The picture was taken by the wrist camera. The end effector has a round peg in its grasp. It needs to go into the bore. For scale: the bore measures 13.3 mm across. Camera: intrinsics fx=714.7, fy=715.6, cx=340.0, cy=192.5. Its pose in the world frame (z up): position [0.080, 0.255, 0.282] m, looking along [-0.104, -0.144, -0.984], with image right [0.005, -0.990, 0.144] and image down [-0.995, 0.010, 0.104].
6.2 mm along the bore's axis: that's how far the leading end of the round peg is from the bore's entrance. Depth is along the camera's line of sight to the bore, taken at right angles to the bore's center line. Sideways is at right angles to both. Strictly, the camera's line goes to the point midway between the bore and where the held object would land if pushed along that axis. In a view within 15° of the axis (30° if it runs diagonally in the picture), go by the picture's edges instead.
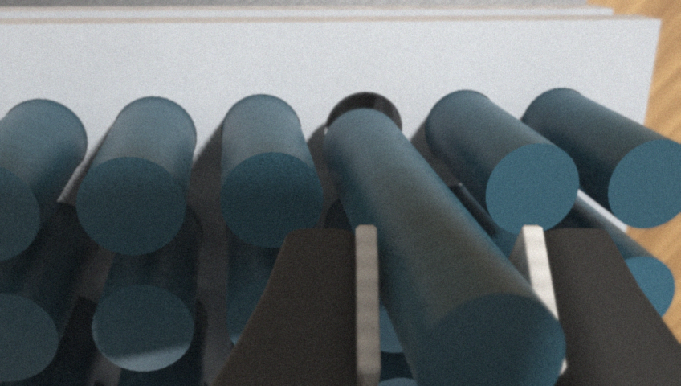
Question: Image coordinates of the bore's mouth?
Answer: [363, 130]

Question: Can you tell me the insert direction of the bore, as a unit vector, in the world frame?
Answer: [0.25, 0.01, -0.97]

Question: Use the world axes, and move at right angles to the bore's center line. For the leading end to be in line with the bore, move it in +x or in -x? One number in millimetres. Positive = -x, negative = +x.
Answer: -1

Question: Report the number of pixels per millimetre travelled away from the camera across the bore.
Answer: 5.6

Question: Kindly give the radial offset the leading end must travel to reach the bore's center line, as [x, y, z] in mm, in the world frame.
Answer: [1.1, -1.3, 0.3]

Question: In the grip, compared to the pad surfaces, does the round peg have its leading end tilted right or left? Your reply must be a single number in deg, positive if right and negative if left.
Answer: -8.6

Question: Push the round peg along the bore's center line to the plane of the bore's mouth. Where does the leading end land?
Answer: [355, 137]

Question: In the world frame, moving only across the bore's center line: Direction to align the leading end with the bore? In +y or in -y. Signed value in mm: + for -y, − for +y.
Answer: 1

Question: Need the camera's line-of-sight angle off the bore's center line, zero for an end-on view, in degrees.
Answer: 18.9

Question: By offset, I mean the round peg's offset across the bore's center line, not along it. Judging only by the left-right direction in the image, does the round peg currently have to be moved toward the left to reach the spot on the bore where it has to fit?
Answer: No

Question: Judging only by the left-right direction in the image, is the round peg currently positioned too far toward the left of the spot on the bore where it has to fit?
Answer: Yes

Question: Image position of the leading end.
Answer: [362, 147]

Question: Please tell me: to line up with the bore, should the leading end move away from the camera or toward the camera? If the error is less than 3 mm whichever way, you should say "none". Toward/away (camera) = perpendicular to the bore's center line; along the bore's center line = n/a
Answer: none
